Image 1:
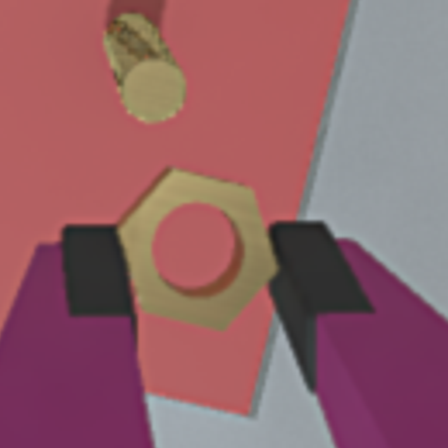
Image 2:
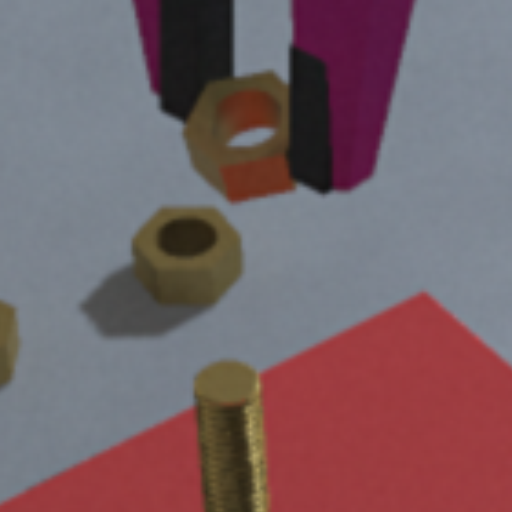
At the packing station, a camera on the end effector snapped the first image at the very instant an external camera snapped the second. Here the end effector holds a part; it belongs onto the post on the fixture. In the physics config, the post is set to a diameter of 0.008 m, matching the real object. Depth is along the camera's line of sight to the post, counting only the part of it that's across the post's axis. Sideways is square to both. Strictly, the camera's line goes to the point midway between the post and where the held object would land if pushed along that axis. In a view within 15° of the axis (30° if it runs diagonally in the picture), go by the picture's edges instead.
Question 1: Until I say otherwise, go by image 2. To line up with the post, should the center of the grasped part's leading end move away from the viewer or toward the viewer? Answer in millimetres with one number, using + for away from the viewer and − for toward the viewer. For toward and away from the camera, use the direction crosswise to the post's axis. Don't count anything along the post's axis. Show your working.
Image 2: leading end at (257, 156), post at (227, 380)
Image 1: leading end at (190, 241), post at (153, 90)
Let g be the gap along the axis, d the offset away from image 2's camera, and s the offset to the right in image 2
s ≈ 5.2 mm
In image 2 it looks 25.1 mm out along the axis: 0.75 g + 0.67 d = 25.1
In image 1 it looks 14.4 mm out along the axis: 0.24 g + 0.9 d + 0.35 s = 14.4
Solving: g = 27.5 mm, d = 6.6 mm
Final answer: -6.6

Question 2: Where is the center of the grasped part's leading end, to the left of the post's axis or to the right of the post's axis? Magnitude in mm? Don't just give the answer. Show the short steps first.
Leading end at (257, 156), post at (227, 380)
Gap along the axis ≈ 28.0 mm
Pushed straight on, it lands at (269, 341)
Its miss has a component of 44.5 px to the right
Scale that way ≈ 8.56 px/mm
Offset = 44.5 / 8.56 = 5.2 mm
Final answer: right, 5.2 mm

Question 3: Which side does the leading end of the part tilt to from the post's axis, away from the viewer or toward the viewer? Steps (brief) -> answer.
Leading end at (257, 156)
10 mm back along its center line: (240, 100)
If it were straight, that would be at (252, 87)
The difference has a component of 9.5 px toward the viewer
At about 5.55 px/mm, that's 9.5 / 5.55 = 1.7 mm
Its tail end leans asin(1.7 / 10) = 10° that way, so its leading end points away from the viewer
Final answer: away

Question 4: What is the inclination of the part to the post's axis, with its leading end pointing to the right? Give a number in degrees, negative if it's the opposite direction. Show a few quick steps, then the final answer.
Leading end at (257, 156)
10 mm back along its center line: (240, 100)
If it were straight, that would be at (252, 87)
The difference has a component of 13.1 px to the left
At about 8.92 px/mm, that's 13.1 / 8.92 = 1.5 mm
Its tail end leans asin(1.5 / 10) = 9° that way, so its leading end points to the right
Final answer: 9

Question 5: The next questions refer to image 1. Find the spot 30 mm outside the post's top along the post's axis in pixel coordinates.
(184, 162)

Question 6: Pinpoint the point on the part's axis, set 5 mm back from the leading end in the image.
(195, 247)

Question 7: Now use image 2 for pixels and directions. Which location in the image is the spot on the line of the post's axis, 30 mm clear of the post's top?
(212, 182)

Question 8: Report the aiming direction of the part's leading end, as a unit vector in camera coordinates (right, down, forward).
[0.17, 0.60, 0.78]

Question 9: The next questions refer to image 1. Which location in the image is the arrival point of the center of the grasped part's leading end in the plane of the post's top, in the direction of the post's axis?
(160, 159)
